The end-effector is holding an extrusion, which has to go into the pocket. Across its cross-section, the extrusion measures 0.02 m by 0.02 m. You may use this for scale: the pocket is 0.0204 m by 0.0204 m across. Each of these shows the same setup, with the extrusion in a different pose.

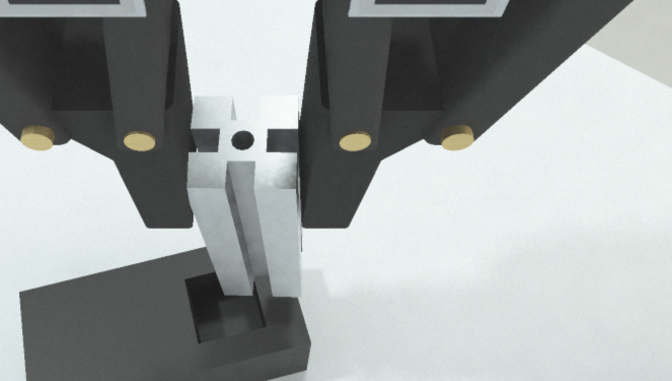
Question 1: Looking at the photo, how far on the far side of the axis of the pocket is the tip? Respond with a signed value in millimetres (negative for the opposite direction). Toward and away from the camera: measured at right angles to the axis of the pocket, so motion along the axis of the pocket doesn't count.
2.4
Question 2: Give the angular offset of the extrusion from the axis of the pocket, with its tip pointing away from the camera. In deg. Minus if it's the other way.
0

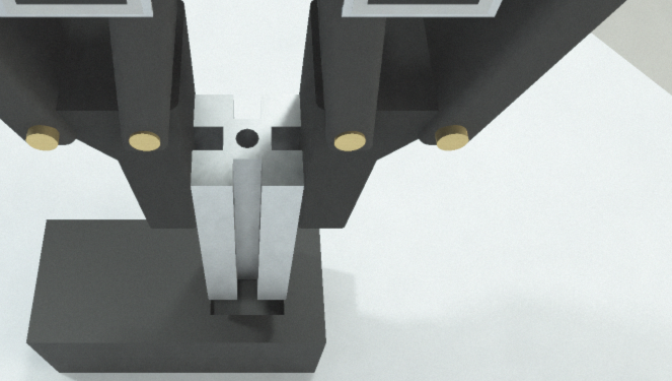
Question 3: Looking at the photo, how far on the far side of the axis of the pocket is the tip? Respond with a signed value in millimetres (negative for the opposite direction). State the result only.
0.0
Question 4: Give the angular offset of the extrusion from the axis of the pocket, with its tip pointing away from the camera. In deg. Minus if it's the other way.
0
